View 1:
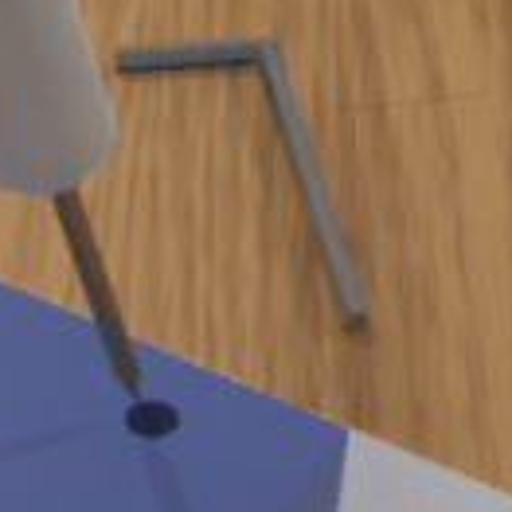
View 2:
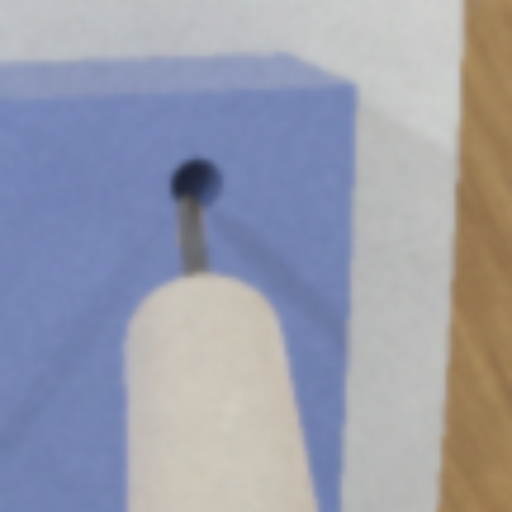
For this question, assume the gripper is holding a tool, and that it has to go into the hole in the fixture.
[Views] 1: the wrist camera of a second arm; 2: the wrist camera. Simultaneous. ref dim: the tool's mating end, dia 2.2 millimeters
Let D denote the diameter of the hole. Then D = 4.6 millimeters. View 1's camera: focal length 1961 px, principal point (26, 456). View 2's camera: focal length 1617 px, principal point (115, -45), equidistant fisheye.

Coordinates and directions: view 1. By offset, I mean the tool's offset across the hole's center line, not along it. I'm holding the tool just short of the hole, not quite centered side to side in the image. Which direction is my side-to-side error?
Leftward.
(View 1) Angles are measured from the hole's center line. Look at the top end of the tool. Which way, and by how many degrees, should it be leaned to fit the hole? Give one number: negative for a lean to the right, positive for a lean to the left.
-16°
